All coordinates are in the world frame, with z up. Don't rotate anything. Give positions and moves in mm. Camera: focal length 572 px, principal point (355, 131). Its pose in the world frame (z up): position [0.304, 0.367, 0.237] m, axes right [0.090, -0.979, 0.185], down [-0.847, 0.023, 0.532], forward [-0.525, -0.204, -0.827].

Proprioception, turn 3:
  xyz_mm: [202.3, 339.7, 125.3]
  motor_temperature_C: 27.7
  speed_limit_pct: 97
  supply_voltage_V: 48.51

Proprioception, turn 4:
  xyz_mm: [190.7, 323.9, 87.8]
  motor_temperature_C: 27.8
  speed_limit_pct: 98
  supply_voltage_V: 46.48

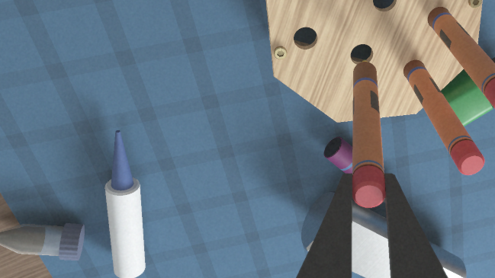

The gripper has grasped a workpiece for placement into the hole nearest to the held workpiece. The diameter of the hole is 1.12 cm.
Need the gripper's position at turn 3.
[202.3, 339.7, 125.3]

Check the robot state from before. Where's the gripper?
[190.7, 323.9, 87.8]

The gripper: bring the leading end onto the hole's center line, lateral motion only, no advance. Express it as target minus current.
[0.0, 0.0, 0.0]
